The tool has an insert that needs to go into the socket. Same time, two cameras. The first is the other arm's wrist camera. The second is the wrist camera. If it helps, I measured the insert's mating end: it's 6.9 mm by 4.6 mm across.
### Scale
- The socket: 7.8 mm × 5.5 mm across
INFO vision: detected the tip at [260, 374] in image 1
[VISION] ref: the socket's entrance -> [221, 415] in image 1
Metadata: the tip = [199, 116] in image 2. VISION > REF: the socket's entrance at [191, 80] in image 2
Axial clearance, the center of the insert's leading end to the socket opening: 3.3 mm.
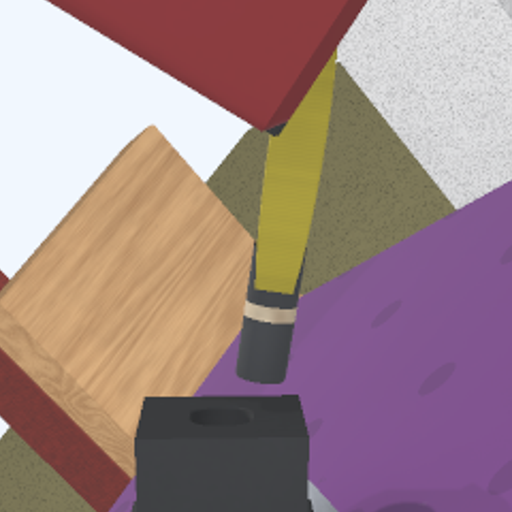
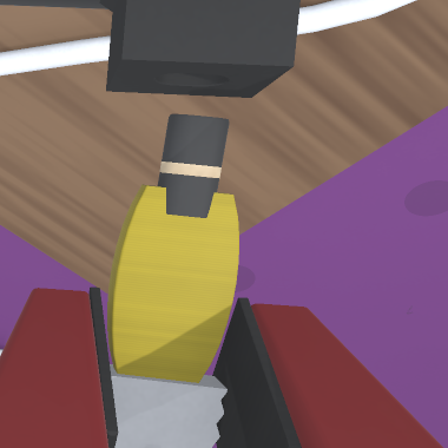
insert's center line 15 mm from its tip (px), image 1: [286, 203]
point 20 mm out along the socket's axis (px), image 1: [220, 182]
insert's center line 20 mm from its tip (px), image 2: [170, 286]
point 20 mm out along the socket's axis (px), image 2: [174, 259]
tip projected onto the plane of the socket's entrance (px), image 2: [201, 88]
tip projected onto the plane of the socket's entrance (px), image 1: [260, 410]
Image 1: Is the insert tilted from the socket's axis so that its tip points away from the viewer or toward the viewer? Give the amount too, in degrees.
3° away
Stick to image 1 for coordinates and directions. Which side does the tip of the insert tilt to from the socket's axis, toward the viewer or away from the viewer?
away
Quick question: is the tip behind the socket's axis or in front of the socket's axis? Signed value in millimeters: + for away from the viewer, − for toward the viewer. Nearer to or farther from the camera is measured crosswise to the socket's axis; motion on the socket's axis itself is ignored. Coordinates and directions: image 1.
2.0
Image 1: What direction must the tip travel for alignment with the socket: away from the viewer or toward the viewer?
toward
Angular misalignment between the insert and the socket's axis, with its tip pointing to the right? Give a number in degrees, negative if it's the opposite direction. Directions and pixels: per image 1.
-8
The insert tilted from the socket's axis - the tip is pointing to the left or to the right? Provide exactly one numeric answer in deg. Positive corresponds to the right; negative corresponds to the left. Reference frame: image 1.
-8
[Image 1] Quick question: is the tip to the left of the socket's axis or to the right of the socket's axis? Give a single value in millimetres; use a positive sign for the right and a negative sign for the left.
3.5
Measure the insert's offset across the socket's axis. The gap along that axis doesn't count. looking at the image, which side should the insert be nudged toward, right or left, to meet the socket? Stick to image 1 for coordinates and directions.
left
